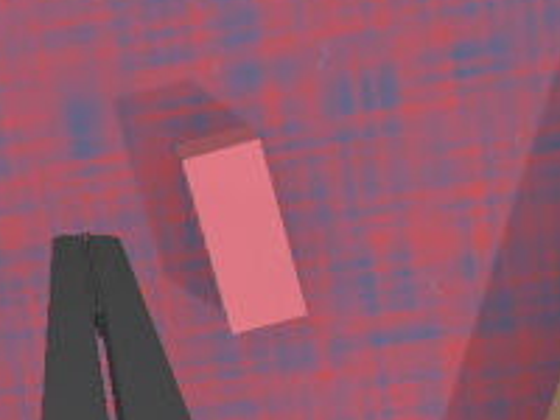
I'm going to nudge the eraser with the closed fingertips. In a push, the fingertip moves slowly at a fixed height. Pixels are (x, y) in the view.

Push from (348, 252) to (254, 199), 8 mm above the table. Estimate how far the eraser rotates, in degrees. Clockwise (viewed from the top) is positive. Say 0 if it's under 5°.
-18
